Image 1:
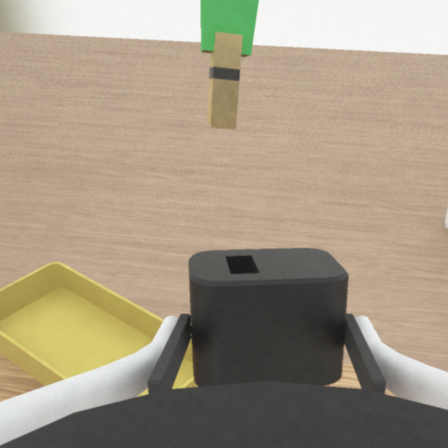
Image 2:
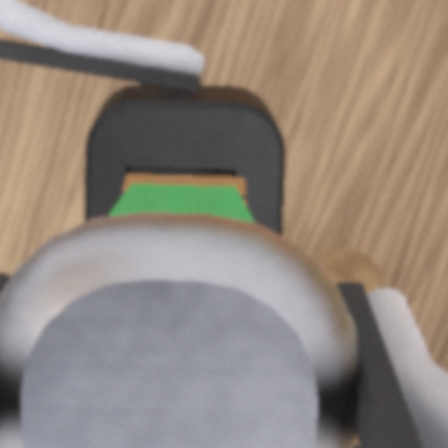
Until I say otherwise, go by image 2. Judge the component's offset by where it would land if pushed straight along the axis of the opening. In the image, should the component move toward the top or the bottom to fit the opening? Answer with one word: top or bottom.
bottom

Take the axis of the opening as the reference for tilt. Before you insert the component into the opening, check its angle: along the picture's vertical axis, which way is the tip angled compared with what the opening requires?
Up

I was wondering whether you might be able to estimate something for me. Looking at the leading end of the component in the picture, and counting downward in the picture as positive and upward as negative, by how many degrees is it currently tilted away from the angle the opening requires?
-4.7°

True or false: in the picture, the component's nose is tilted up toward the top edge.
True
